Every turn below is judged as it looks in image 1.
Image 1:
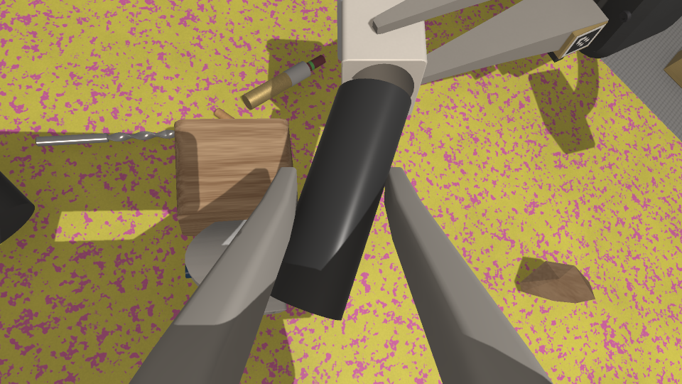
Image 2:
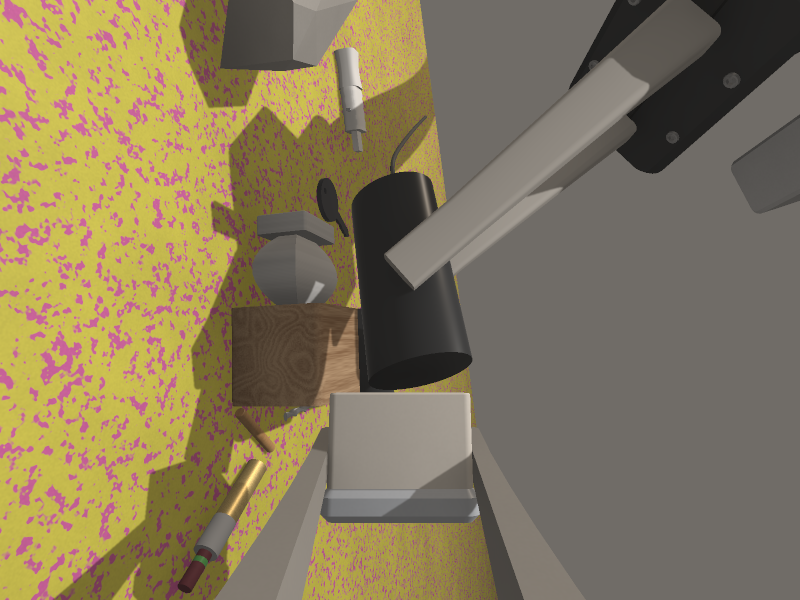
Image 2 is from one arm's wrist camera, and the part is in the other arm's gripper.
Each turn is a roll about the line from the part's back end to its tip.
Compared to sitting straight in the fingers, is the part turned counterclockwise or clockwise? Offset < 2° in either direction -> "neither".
clockwise
